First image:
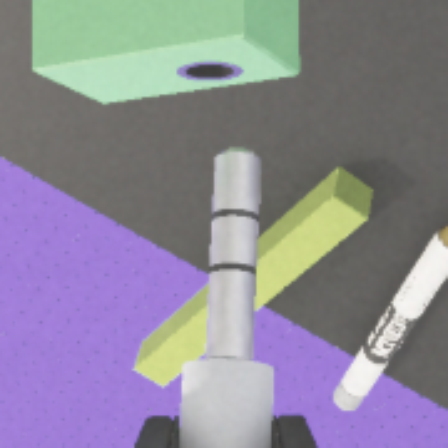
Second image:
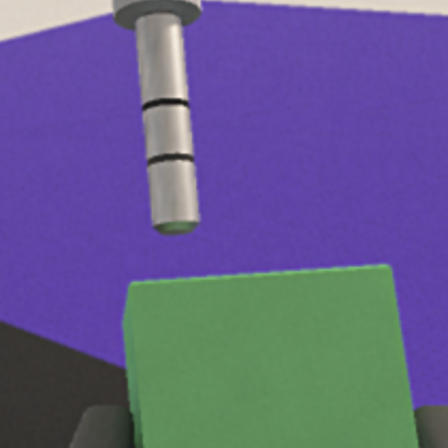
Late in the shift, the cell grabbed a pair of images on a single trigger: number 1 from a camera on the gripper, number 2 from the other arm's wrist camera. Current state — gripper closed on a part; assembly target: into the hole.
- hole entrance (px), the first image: (209, 71)
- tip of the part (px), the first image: (238, 153)
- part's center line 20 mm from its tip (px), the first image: (232, 294)
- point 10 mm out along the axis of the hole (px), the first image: (210, 143)
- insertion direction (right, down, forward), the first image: [-0.01, -0.99, 0.12]
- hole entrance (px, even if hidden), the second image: (204, 299)
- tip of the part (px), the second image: (176, 232)
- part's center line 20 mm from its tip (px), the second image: (163, 87)
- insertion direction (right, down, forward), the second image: [0.11, 0.97, -0.23]
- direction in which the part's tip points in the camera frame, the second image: [0.09, 0.99, -0.09]
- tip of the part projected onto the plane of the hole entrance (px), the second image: (184, 309)
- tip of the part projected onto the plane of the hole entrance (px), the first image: (237, 78)
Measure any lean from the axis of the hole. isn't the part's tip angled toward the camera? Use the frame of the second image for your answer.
no
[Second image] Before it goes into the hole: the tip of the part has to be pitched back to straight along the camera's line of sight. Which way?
Toward the lens
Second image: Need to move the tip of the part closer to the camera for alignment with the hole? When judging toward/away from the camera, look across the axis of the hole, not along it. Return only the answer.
yes
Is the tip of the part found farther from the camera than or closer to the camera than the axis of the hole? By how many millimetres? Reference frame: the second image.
4 mm farther
